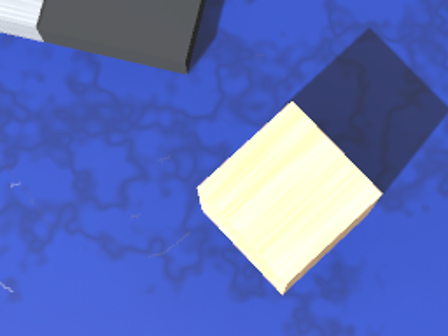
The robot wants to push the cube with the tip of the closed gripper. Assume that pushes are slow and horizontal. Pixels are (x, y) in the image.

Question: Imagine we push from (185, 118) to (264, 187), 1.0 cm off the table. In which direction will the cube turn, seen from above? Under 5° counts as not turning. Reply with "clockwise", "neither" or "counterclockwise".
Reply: neither
